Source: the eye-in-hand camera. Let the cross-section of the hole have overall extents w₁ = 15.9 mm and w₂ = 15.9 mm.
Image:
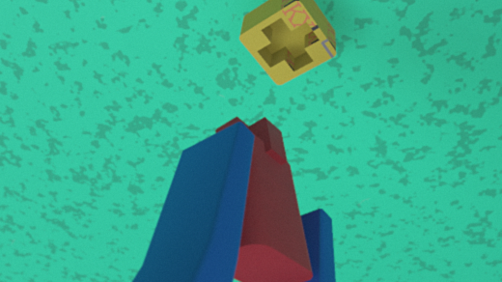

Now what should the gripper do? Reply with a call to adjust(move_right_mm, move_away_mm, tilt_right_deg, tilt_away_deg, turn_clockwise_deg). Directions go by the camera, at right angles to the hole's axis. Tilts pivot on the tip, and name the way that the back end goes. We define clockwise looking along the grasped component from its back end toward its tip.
adjust(7.7, -6.5, -12, -6, 0)

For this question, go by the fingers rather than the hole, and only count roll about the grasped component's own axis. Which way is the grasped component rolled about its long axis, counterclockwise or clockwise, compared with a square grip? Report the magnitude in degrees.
Counterclockwise, 1 deg
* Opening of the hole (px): (287, 45)
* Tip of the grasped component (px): (246, 138)
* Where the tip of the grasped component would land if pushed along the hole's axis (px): (257, 63)
